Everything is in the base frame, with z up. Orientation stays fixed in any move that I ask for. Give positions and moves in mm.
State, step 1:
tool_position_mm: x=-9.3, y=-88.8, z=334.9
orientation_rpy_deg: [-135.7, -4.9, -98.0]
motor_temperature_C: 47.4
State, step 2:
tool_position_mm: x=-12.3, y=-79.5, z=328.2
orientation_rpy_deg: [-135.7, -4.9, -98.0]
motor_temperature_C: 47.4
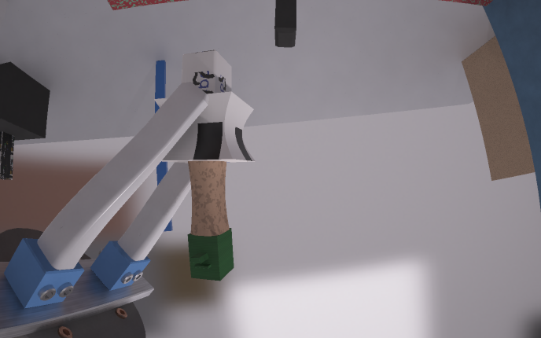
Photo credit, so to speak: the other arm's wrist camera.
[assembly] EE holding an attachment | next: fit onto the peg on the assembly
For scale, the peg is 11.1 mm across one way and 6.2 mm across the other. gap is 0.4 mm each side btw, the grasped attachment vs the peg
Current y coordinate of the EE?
-79.5 mm

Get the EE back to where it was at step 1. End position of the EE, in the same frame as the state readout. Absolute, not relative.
x=-9.3, y=-88.8, z=334.9

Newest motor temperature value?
47.4 C
